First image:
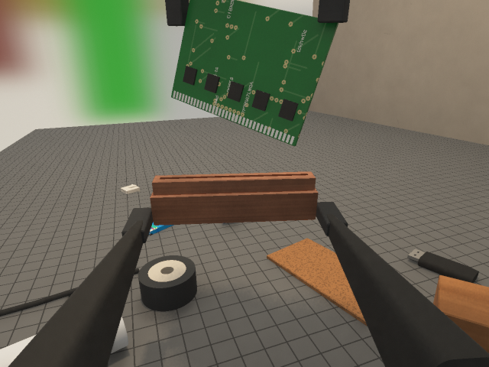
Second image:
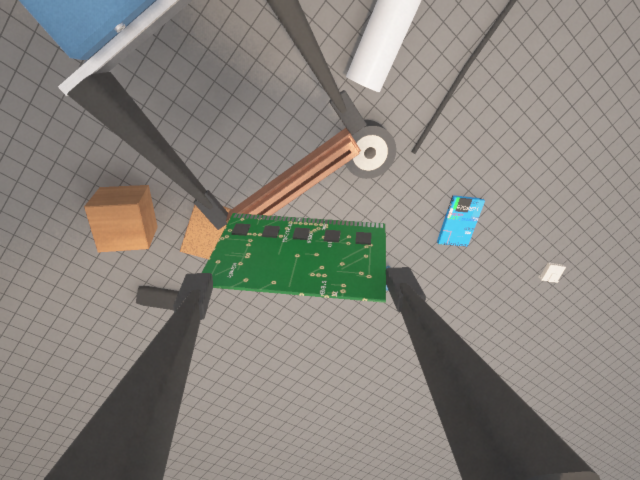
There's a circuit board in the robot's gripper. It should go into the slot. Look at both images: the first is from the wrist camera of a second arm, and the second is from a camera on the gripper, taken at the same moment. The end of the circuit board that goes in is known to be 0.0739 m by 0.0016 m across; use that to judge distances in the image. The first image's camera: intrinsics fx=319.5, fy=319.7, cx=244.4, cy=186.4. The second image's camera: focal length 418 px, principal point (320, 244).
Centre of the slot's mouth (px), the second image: (292, 191)
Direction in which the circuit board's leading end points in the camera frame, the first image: [-0.27, 0.90, 0.35]
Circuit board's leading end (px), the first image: (227, 119)
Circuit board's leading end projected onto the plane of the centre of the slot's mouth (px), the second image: (304, 199)
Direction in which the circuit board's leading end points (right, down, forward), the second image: [0.12, -0.60, 0.79]
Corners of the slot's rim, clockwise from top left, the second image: (237, 227), (348, 150), (350, 153), (240, 230)
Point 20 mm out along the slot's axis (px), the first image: (234, 137)
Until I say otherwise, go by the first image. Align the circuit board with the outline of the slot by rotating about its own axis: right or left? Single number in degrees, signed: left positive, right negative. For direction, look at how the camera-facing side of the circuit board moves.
-35
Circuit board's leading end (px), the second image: (308, 219)
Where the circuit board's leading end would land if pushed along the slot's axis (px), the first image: (229, 170)
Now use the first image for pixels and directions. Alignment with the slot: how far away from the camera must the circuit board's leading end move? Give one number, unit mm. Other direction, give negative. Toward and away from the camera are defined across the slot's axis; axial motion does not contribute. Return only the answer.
-7.6
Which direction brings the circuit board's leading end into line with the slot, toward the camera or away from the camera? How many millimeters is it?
Toward, 7.6 mm
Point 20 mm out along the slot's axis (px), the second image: (293, 205)
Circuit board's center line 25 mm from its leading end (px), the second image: (299, 251)
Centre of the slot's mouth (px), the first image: (234, 176)
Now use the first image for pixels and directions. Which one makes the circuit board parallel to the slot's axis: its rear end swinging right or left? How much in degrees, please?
Left, 16 degrees
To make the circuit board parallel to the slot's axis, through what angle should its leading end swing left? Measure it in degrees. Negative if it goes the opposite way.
-16
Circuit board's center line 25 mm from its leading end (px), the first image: (241, 67)
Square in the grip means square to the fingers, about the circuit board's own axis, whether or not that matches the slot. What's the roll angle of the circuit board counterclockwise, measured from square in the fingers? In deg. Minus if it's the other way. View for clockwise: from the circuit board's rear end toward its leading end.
2
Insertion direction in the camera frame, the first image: [0.00, 0.91, 0.42]
